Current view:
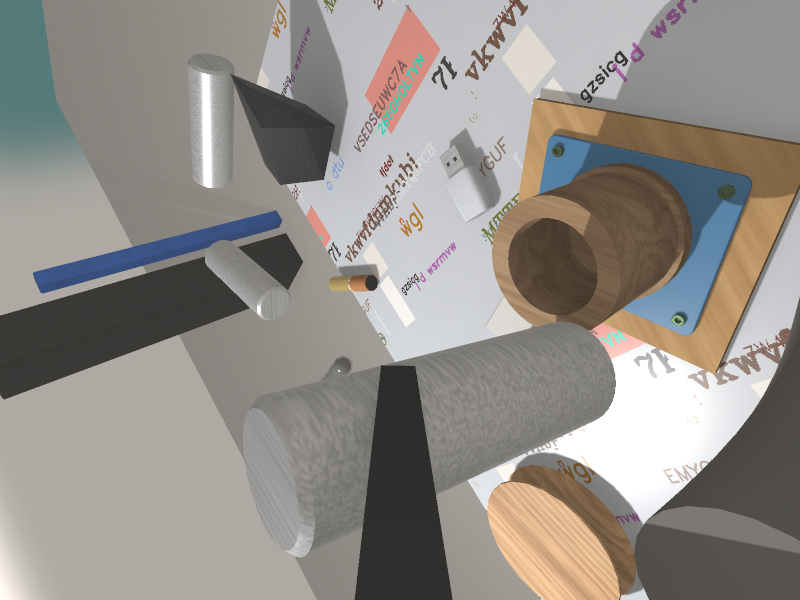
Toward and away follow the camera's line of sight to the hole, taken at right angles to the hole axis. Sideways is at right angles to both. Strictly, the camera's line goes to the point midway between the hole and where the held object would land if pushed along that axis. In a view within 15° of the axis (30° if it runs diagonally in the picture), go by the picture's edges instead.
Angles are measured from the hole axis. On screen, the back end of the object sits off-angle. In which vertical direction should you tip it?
Down
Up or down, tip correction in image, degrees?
Up 12°
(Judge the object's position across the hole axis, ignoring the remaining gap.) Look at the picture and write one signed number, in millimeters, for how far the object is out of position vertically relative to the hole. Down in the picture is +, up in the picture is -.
+30.1 mm
